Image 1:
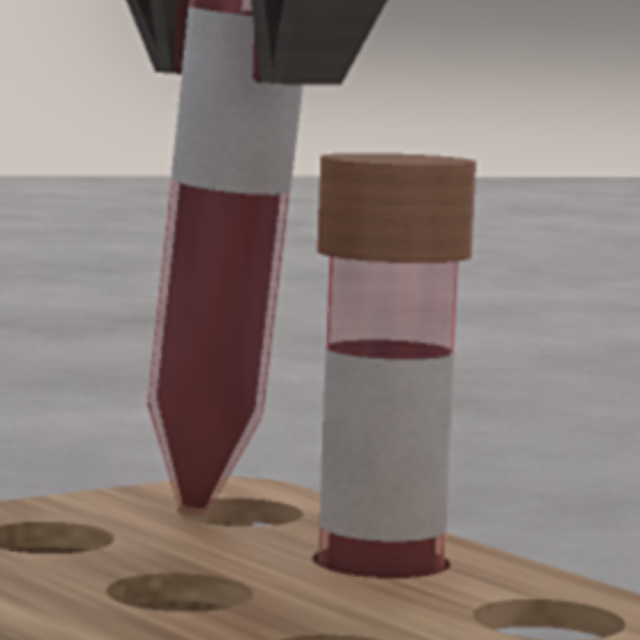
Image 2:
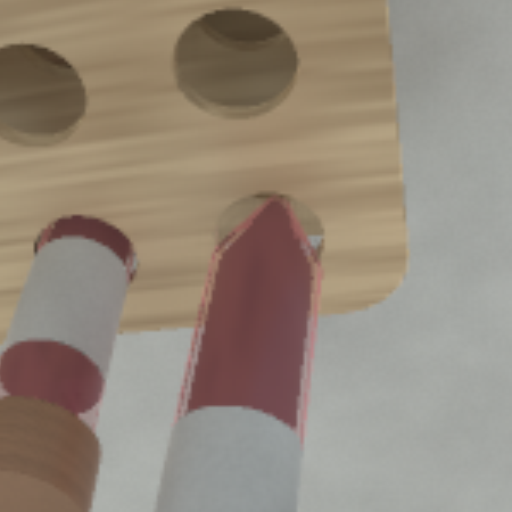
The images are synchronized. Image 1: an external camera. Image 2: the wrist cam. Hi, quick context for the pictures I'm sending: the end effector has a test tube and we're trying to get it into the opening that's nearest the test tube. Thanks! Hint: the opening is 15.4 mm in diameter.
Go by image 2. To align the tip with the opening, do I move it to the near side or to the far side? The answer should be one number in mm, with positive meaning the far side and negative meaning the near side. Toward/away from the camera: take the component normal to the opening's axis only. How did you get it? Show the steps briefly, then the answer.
Image 2: tip at (277, 206), opening at (269, 238)
Image 1: tip at (193, 511), opening at (240, 511)
Let g be the gap along the axis, d the offset away from image 2's camera, and s the offset to the right in image 2
s ≈ 0.8 mm
In image 2 it looks -4.3 mm out along the axis: 0.62 g + 0.79 d = -4.3
In image 1 it looks -0.1 mm out along the axis: 0.97 g + 0.09 d + 0.21 s = -0.1
Solving: g = 0.2 mm, d = -5.6 mm
Answer: 5.6
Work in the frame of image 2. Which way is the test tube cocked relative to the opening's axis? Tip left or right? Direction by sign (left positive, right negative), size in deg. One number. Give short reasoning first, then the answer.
Tip at (277, 206)
30 mm back along its center line: (247, 377)
If it were straight, that would be at (266, 368)
The difference has a component of 18.2 px left
At about 9.05 px/mm, that's 18.2 / 9.05 = 2.0 mm
Its rear end leans asin(2.0 / 30) = 4° that way, so its tip points right
Answer: -4
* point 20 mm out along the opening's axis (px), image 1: (245, 348)
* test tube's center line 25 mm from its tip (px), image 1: (216, 306)
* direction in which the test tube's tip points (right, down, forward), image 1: [-0.11, 0.97, 0.21]
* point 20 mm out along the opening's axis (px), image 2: (261, 339)
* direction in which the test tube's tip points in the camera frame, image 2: [0.06, -0.75, 0.66]
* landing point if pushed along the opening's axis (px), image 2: (277, 205)
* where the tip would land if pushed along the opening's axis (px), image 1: (193, 513)
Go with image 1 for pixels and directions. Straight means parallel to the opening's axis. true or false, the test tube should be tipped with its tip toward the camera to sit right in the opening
true
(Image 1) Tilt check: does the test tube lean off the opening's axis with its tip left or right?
left
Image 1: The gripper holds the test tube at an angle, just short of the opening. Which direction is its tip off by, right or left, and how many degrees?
Left, 5 degrees
